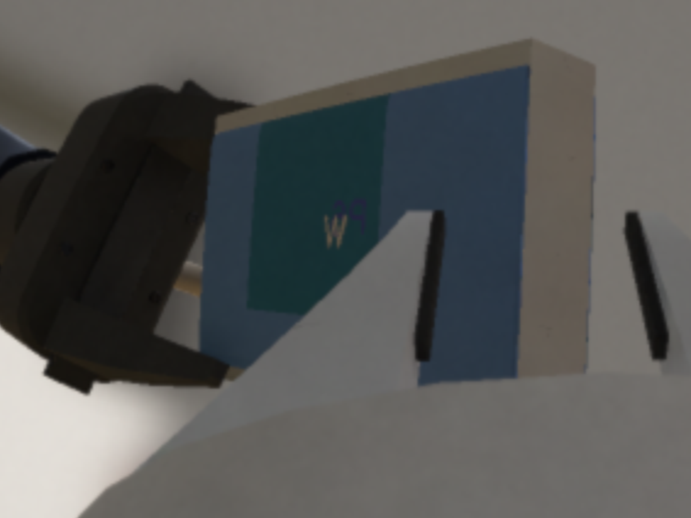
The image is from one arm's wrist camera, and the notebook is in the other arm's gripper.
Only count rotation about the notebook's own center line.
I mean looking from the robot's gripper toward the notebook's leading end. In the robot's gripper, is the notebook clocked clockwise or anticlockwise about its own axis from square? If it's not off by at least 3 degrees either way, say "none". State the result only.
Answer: Clockwise
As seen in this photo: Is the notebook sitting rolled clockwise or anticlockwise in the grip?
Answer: Anticlockwise
